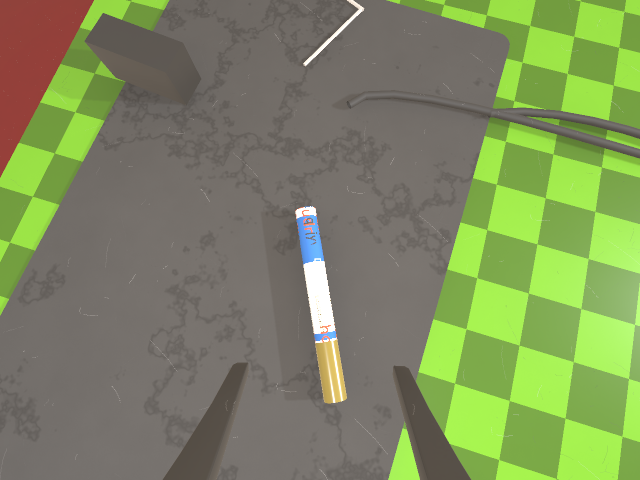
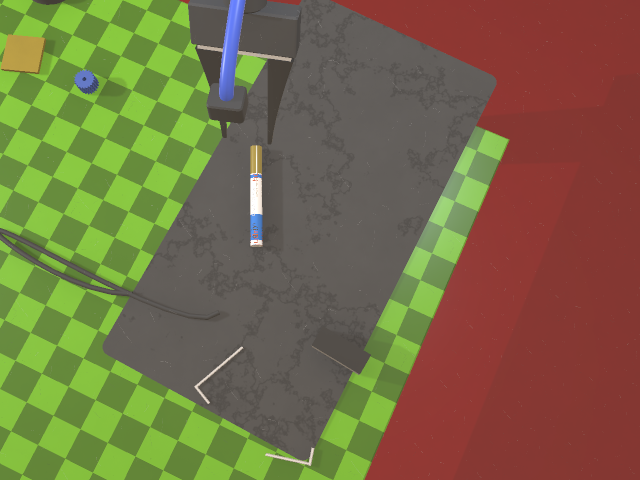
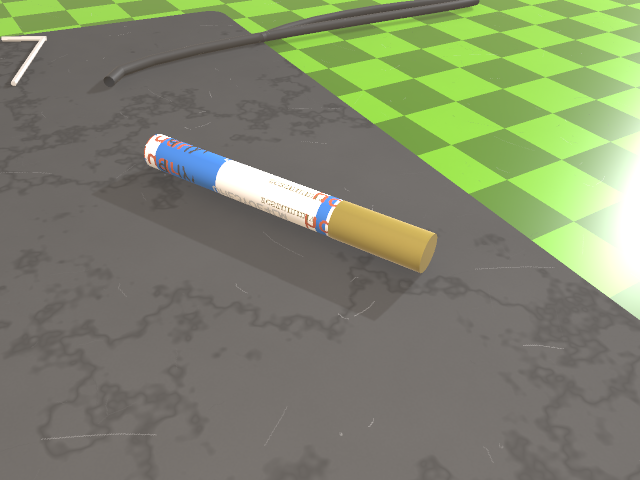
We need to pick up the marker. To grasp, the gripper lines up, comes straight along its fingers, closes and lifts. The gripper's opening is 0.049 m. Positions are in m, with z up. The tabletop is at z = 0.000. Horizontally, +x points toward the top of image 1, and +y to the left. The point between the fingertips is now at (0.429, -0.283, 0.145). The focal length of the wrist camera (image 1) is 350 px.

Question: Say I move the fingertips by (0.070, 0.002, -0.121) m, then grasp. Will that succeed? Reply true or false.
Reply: false

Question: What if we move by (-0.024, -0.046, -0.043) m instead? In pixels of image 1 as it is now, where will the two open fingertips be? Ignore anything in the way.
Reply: (369, 410) and (480, 412)

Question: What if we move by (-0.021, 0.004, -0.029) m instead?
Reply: (252, 411) and (372, 413)
